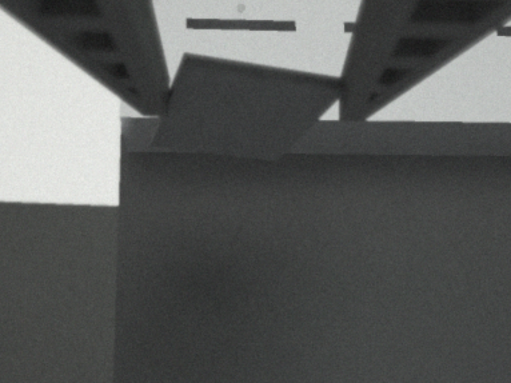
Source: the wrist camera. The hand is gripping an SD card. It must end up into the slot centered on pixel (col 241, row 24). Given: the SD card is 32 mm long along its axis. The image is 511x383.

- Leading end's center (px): (215, 148)
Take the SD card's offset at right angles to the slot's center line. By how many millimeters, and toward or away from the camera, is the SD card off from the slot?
37.3 mm toward the camera.
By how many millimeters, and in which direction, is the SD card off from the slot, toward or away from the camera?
37.3 mm toward the camera
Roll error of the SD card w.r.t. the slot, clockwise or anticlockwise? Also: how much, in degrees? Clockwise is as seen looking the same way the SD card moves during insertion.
Clockwise, 2°
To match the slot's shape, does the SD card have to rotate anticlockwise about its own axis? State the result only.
Yes
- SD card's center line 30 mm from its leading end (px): (264, 78)
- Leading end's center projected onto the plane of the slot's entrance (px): (212, 179)
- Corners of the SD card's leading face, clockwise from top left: (151, 135), (276, 151), (276, 161), (150, 146)
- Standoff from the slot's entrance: 16.4 mm
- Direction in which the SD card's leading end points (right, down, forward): [-0.26, 0.20, 0.94]
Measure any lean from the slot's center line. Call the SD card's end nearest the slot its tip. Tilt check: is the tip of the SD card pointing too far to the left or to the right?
left
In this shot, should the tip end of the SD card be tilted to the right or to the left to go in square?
It should be tilted to the right.
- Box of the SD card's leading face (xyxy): [150, 135, 276, 161]
